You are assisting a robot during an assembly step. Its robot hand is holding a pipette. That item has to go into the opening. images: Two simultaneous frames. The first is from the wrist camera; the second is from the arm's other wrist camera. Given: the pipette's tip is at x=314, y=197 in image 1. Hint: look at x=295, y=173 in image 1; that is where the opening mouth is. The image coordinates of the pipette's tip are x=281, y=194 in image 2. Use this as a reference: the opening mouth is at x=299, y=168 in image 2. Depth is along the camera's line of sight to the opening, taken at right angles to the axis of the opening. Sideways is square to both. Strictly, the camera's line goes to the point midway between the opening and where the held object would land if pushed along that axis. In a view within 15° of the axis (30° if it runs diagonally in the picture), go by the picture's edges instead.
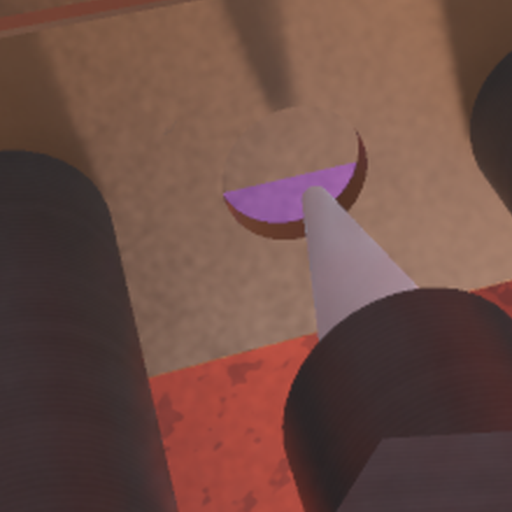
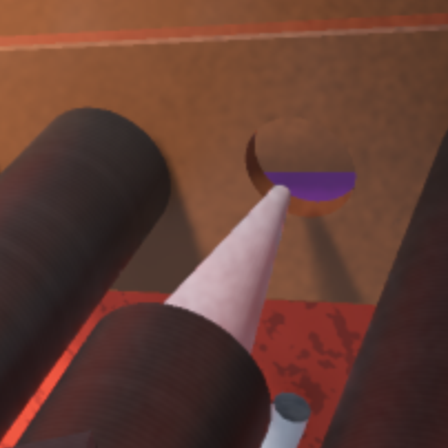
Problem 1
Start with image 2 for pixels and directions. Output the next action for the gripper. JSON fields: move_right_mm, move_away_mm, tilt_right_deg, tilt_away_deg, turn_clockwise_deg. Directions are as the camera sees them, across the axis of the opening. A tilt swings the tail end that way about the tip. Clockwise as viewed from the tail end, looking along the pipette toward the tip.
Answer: {"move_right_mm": 0.3, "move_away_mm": -0.4, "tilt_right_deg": -1, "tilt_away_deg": 0, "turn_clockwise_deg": 0}
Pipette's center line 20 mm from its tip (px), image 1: x=373, y=322
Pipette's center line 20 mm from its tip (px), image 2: x=217, y=310
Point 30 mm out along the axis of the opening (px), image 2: x=201, y=339
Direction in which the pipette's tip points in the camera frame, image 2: [0.39, -0.39, 0.83]
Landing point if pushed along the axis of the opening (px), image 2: x=295, y=169
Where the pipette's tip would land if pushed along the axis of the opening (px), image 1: x=301, y=170
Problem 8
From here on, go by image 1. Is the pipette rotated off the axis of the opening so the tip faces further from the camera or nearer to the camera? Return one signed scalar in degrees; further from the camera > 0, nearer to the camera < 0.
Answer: 1
